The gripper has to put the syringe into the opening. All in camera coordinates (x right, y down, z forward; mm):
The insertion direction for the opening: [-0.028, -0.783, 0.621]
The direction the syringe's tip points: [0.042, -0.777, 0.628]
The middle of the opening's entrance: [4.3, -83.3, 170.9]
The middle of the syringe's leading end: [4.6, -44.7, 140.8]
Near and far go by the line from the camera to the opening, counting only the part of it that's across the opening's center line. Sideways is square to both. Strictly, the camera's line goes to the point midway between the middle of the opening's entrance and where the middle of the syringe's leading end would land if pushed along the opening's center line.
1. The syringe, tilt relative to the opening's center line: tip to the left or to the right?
Right
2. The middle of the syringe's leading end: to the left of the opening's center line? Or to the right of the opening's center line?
Left
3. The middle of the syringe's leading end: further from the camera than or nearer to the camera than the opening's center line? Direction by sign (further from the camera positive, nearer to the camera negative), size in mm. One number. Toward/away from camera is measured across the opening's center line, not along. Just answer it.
0.3
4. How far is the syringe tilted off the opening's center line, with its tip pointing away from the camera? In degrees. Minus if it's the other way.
1
